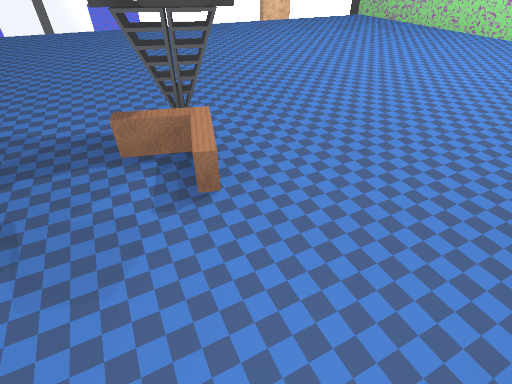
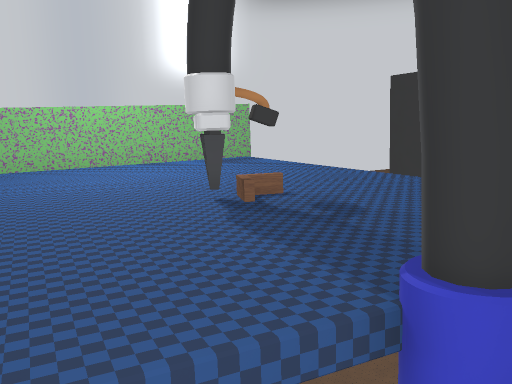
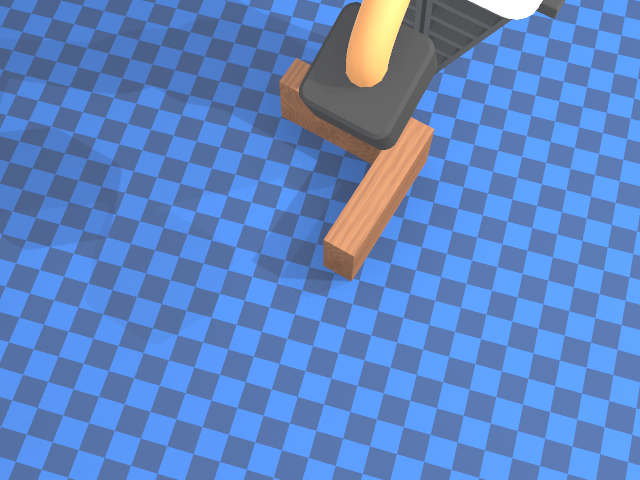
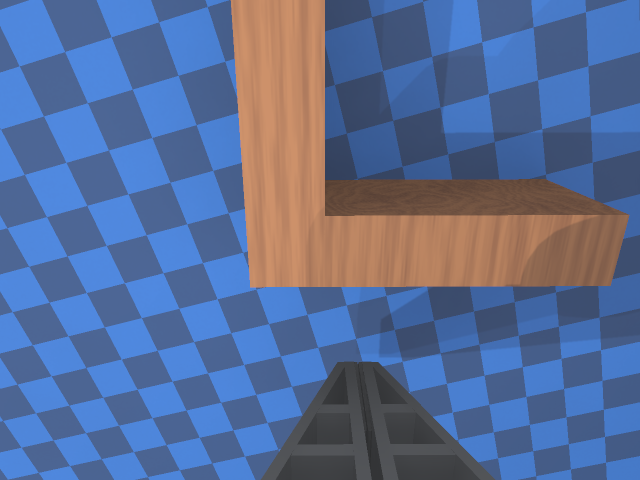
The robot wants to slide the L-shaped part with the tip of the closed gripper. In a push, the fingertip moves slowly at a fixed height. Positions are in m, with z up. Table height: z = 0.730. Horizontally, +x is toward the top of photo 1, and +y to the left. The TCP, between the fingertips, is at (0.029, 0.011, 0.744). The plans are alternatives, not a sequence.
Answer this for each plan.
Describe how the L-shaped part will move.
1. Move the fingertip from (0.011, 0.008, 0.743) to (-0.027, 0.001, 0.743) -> It slides along with almost no turn.
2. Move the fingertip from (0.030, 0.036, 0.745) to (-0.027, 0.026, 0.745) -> It slides, and turns counterclockwise by about 20° (seen from above).
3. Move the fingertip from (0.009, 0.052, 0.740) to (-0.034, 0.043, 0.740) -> It slides, and turns counterclockwise by about 25° (seen from above).
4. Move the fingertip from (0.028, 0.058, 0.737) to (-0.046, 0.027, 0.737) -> It slides, and turns counterclockwise by about 40° (seen from above).
